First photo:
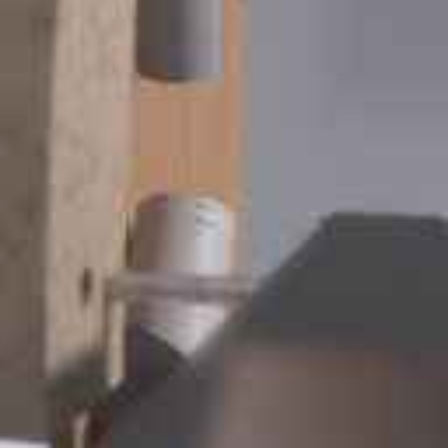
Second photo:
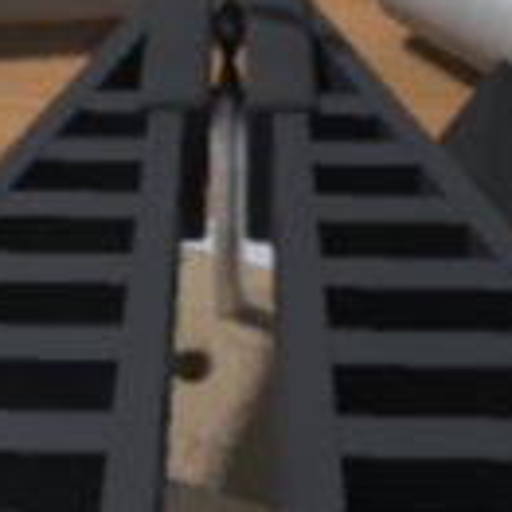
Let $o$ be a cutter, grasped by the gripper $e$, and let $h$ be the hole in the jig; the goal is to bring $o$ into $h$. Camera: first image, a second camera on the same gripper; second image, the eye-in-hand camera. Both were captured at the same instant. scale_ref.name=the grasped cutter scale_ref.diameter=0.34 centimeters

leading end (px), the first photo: (109, 286)
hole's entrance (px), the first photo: (86, 288)
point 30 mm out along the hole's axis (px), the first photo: (375, 304)
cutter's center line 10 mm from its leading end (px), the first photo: (196, 290)
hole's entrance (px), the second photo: (192, 364)
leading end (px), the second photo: (229, 306)
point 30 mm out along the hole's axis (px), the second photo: (193, 114)
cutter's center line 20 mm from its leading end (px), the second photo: (228, 151)
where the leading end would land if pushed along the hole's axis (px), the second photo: (229, 307)
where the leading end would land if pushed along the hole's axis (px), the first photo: (108, 285)
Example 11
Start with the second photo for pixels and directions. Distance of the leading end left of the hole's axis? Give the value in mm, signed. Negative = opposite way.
-3.9
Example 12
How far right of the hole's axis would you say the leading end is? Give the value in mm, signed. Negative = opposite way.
+3.9
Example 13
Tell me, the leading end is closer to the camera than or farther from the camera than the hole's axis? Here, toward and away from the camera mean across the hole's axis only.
farther
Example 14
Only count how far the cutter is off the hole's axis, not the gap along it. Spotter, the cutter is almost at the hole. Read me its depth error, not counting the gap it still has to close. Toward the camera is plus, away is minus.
-8.2 mm
